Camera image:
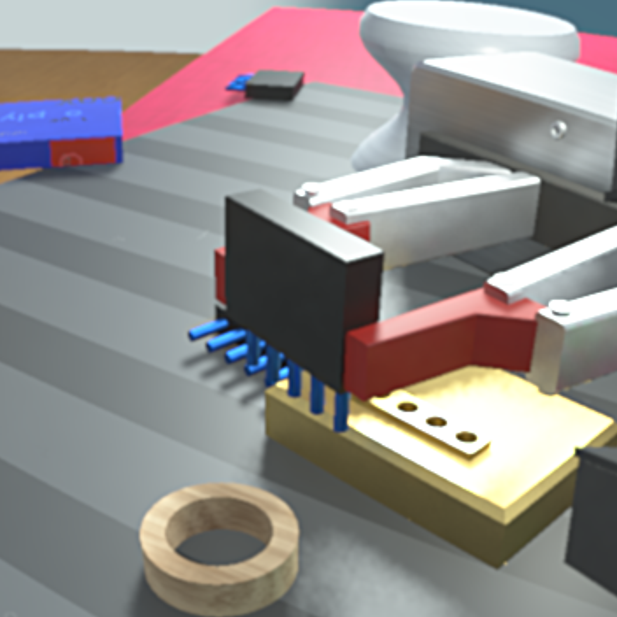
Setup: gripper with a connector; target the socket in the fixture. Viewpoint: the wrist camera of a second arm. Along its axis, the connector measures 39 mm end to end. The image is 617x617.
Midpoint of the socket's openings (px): [407, 407]
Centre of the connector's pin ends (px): [294, 394]
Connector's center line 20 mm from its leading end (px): [296, 310]
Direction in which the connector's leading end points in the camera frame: [-0.09, 0.89, 0.46]
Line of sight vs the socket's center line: 58°
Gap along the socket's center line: 2.5 mm
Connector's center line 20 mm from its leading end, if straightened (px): [296, 310]

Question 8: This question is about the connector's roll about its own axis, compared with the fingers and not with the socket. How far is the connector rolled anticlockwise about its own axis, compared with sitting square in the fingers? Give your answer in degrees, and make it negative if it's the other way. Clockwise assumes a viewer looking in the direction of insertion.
0

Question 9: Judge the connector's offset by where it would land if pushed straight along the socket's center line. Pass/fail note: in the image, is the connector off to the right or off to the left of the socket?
Off to the left

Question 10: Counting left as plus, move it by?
-24.5 mm

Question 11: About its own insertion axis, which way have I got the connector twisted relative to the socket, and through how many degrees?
Clockwise, through 8 degrees.

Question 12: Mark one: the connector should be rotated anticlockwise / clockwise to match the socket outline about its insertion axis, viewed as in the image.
anticlockwise

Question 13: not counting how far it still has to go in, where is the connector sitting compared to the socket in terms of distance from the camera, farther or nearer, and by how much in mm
nearer, 1.3 mm
